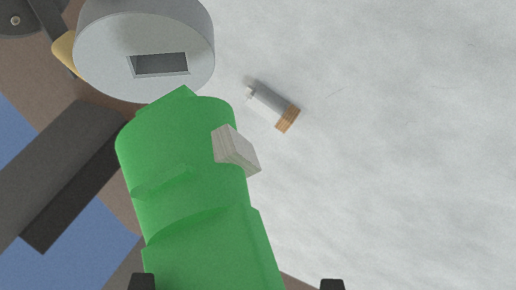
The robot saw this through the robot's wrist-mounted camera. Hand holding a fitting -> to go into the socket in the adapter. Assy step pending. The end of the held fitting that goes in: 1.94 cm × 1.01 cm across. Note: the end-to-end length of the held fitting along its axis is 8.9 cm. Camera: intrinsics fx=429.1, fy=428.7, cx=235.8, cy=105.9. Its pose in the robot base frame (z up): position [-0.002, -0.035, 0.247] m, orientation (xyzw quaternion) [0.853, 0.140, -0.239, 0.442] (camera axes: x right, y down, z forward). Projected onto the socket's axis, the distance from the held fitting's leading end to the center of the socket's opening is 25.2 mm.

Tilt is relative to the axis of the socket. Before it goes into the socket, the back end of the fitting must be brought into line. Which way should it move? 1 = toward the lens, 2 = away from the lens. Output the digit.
2

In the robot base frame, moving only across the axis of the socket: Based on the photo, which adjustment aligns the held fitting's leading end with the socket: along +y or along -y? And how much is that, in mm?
10.0 mm -y

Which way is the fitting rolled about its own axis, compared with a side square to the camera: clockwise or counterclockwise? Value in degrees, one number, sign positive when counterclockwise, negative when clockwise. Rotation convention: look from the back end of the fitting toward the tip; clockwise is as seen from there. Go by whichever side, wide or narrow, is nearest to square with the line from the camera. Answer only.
25.6

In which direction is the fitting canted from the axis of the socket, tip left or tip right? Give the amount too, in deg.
12.2 degrees left

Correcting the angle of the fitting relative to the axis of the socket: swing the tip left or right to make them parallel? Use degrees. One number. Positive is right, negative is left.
12.2

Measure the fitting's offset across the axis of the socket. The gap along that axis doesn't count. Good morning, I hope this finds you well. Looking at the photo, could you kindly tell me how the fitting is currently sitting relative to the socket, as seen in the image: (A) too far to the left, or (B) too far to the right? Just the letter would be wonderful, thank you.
B

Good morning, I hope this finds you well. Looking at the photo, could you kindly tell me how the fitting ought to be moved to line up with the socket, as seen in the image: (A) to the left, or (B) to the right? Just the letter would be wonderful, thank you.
A

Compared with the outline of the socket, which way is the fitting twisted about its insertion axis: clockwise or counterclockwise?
It's twisted counterclockwise.

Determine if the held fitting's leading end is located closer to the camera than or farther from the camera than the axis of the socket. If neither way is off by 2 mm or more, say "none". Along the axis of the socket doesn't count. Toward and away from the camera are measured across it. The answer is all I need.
Closer

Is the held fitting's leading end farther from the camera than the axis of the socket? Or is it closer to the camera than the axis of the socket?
Closer

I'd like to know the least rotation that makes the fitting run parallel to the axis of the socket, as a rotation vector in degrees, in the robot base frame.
[0, -12, 0]

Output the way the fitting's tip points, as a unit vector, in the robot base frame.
[-0.75, -0.01, -0.66]

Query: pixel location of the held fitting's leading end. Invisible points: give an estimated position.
(168, 104)

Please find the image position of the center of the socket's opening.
(159, 65)

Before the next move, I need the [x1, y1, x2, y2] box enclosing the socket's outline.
[128, 53, 188, 76]

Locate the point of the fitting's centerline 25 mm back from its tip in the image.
(185, 170)

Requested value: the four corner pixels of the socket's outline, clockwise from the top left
(128, 57), (184, 53), (188, 73), (135, 76)

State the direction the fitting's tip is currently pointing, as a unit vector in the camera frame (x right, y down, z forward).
[-0.29, -0.79, 0.55]

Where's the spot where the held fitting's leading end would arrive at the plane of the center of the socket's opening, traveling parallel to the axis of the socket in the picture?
(169, 47)

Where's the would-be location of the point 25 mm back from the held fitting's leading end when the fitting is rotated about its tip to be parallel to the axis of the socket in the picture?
(166, 173)
